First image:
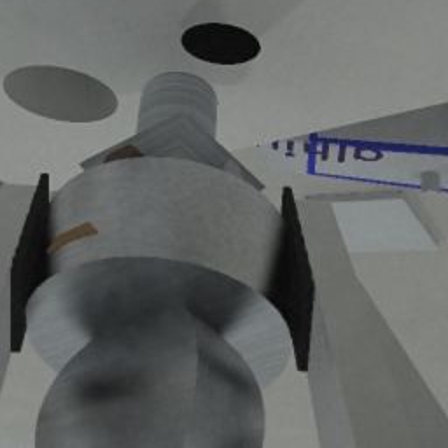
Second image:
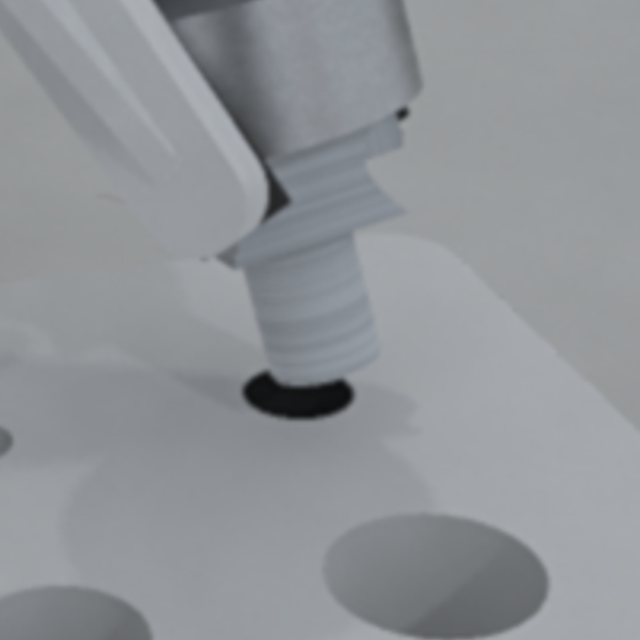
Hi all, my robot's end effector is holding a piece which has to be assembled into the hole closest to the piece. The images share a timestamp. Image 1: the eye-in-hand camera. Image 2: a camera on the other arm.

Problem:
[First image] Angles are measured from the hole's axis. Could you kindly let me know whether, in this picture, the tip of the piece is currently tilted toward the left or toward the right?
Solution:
The tip is tilted toward the left.
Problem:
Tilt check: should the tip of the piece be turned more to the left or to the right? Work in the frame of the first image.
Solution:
right
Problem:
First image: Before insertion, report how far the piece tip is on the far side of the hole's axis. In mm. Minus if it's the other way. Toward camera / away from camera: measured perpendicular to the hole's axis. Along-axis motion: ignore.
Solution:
4.9
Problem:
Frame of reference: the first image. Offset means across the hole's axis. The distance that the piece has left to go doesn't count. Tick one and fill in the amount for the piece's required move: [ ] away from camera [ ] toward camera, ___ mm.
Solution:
Toward camera, 4.9 mm
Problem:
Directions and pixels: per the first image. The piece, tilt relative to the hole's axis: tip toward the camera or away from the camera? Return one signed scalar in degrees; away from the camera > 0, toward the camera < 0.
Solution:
17
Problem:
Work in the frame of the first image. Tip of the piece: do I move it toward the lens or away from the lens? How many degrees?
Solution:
Toward the lens, 17°
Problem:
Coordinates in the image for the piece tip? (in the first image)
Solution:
(179, 97)
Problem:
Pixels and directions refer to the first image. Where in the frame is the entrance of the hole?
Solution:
(220, 44)
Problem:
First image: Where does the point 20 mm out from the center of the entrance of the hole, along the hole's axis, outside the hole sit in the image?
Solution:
(204, 174)
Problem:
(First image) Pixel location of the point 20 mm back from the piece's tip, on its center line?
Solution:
(168, 209)
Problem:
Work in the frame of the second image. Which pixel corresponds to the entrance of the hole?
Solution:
(298, 392)
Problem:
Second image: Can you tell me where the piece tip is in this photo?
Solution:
(326, 363)
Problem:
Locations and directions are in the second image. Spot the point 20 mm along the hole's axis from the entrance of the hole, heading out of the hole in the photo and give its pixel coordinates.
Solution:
(301, 212)
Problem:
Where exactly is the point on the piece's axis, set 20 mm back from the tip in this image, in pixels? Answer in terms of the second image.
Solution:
(276, 168)
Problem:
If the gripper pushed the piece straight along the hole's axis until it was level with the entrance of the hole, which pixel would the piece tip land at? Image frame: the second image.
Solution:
(325, 424)
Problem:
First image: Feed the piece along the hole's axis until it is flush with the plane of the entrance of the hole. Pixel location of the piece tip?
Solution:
(184, 56)
